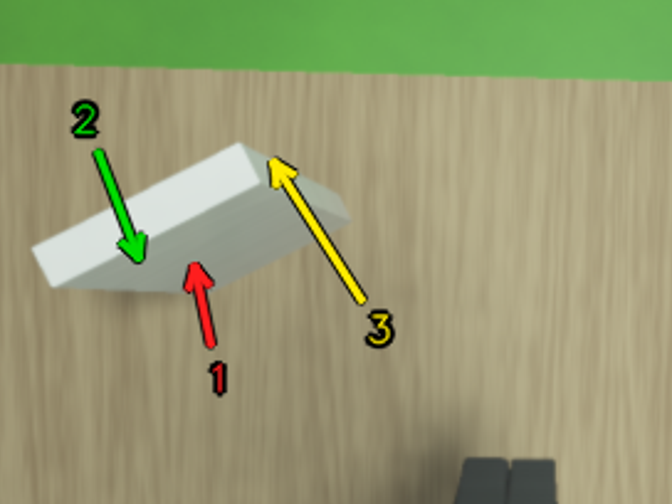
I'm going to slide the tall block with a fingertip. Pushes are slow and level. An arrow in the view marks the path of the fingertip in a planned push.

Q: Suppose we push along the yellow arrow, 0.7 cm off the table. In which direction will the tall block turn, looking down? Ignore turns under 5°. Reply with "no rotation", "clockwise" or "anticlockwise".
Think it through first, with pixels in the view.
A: The push goes from [361, 300] to [274, 162].
In the view, it goes mostly up.
The center of mass is at [221, 232]. Projected to the push's height, it's at [267, 243].
The push's line passes right of the center of mass.
Pushing up, right of the center of mass, turns it counterclockwise.
Answer: anticlockwise
